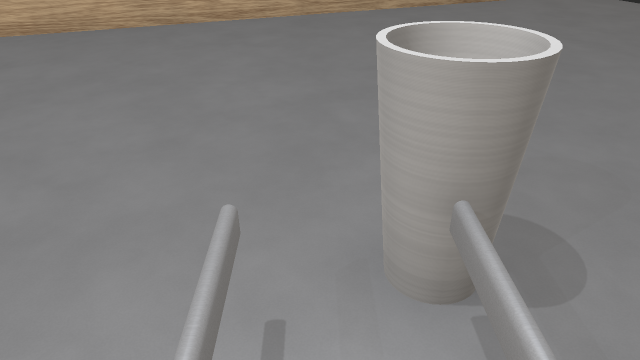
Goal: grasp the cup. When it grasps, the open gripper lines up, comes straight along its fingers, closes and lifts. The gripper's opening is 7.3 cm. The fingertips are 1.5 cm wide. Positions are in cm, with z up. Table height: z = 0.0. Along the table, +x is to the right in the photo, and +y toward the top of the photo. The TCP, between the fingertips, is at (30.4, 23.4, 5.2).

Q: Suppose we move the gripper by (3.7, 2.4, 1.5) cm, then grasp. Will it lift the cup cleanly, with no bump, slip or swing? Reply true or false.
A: true
